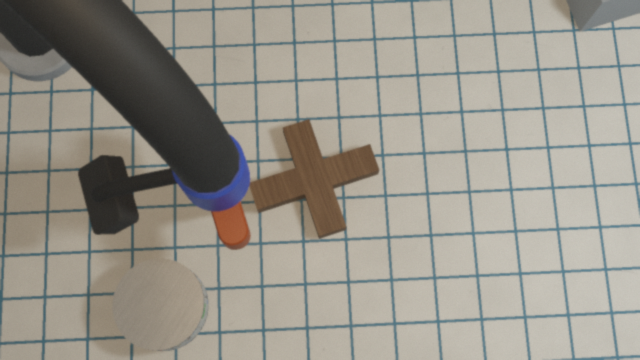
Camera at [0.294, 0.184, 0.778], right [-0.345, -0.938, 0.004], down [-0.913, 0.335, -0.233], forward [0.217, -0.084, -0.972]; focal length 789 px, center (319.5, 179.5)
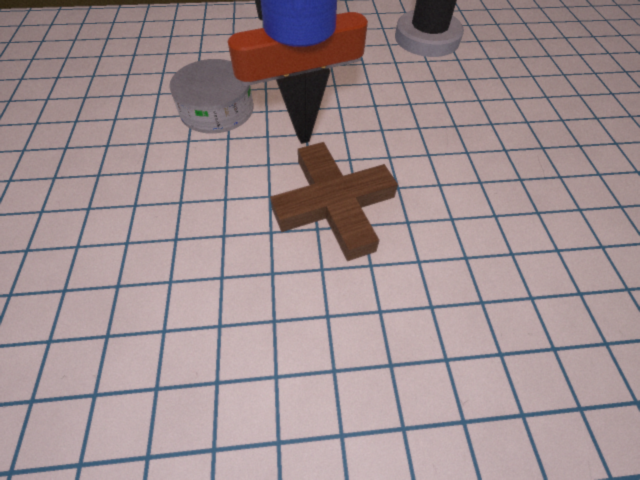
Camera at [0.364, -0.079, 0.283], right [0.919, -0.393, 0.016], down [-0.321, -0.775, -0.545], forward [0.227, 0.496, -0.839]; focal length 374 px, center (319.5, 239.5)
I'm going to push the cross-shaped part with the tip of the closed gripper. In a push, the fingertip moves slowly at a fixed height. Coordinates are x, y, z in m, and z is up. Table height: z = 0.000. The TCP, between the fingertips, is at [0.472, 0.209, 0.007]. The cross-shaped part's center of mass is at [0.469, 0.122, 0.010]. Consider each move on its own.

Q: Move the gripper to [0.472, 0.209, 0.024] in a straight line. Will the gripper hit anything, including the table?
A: No.

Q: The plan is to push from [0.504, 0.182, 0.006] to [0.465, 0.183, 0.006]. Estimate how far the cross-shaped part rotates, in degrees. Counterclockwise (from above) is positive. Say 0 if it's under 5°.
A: 19

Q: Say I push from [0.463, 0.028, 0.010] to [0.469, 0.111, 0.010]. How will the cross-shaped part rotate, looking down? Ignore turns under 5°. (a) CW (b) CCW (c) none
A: c
